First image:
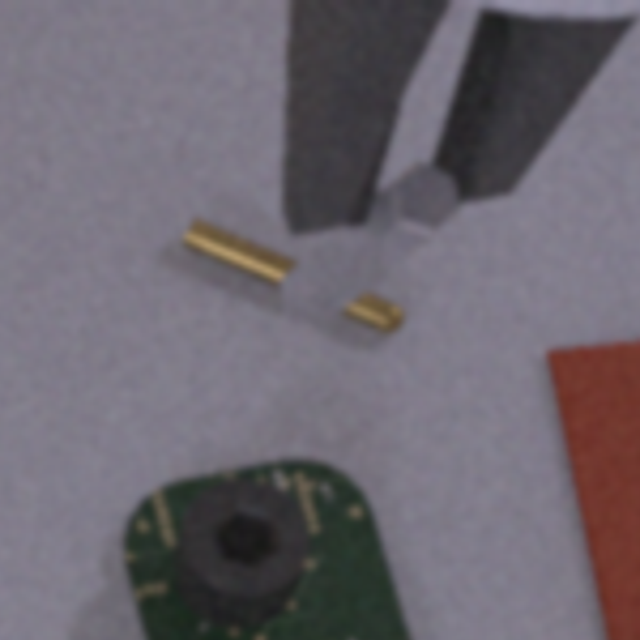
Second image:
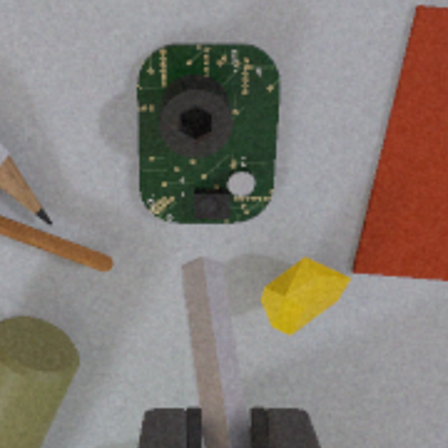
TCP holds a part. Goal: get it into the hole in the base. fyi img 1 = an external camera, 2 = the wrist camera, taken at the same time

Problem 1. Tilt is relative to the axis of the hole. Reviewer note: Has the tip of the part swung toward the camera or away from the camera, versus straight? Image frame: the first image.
The tip has swung 13° away from the camera.
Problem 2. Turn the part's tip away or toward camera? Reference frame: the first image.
toward
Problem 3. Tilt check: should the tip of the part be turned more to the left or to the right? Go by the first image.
right
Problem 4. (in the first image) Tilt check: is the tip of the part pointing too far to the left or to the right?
left
